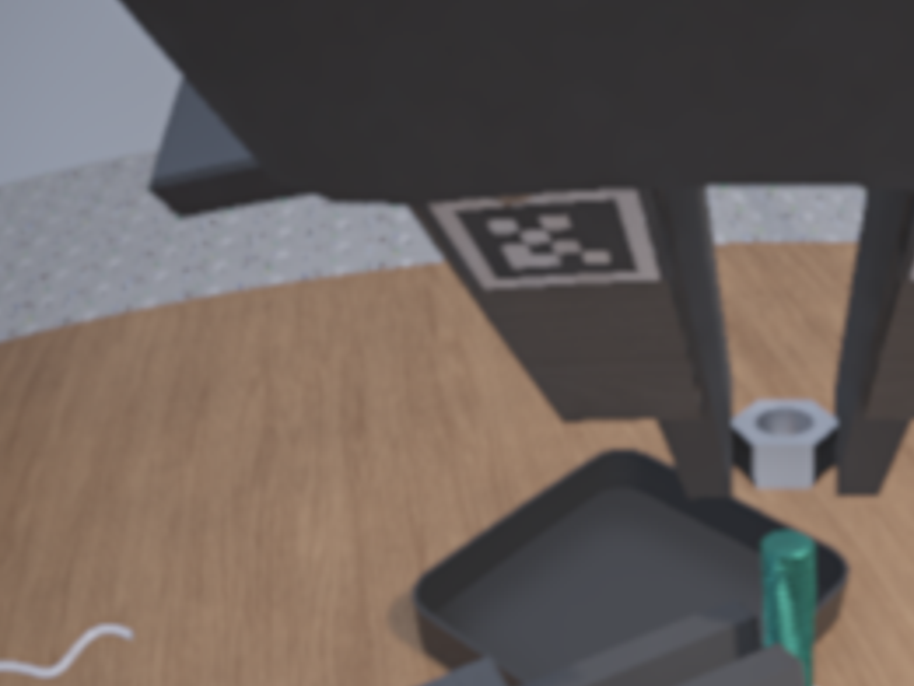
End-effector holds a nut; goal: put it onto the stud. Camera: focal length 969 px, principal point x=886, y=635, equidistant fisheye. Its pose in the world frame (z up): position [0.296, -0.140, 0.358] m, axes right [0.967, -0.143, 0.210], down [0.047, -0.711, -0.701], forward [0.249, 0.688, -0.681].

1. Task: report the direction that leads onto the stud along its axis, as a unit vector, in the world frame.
[0.14, -0.19, -0.97]
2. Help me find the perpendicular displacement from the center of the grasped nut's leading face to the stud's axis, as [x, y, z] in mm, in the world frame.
[0.7, 3.4, -0.6]
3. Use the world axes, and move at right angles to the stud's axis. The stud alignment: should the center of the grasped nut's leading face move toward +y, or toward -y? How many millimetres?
+y, 3.4 mm
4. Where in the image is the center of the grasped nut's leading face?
x=784, y=465
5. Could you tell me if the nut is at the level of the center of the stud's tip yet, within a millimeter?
no
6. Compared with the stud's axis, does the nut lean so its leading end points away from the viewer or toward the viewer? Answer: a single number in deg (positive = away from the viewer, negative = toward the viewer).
+5.8
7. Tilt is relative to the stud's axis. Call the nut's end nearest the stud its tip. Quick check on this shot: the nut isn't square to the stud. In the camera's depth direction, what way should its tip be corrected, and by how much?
Toward the camera, 5.8°
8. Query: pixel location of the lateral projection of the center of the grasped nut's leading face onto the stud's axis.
x=786, y=456
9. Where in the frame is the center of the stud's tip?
x=787, y=542
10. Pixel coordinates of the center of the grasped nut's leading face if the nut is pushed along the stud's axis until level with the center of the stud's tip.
x=785, y=551
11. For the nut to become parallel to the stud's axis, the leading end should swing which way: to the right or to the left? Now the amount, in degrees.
right, 0.7 degrees
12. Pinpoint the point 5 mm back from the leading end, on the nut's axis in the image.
x=784, y=439
